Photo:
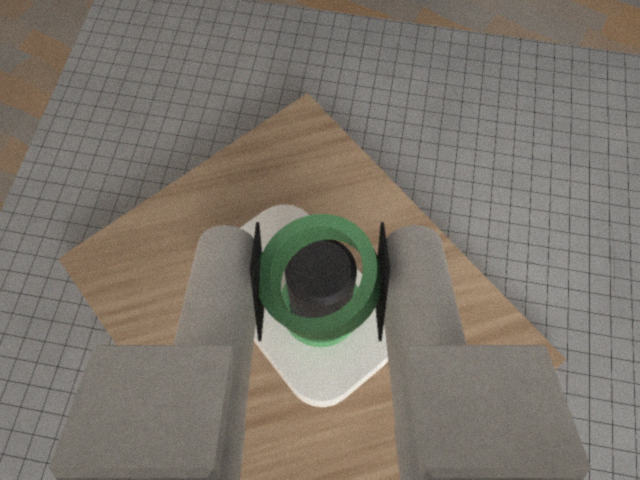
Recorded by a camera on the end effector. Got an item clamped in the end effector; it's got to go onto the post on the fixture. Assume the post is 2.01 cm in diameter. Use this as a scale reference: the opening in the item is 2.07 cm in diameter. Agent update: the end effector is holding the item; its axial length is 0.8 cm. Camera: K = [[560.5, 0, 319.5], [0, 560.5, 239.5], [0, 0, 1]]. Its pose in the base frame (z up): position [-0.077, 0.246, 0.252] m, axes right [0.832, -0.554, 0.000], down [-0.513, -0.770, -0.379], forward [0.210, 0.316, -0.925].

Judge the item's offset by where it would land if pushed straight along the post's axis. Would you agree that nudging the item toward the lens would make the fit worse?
Yes

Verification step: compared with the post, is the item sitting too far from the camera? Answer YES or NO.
NO

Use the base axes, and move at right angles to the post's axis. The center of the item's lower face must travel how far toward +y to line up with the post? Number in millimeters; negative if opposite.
10

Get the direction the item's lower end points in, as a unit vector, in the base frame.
[0.22, -0.14, -0.97]

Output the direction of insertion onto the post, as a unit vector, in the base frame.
[0.00, 0.00, -1.00]

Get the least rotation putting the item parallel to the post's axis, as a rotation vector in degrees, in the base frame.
[8, 13, 0]

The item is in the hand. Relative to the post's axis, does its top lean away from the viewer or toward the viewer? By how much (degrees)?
0°

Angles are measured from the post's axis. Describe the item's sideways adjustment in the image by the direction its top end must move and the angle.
Right, 15°

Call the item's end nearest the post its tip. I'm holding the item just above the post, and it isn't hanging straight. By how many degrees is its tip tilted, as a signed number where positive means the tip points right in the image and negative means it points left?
15°

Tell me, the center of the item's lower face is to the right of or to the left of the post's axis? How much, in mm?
1 mm right

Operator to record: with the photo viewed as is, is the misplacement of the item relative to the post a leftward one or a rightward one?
Rightward

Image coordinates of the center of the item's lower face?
[324, 281]

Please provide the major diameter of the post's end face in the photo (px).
60

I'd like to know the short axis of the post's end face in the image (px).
57

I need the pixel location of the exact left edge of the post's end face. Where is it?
[290, 268]

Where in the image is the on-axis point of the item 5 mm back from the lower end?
[318, 275]

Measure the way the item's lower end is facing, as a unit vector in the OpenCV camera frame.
[0.26, 0.36, 0.90]

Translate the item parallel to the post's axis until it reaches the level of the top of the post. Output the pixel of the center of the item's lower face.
[323, 309]
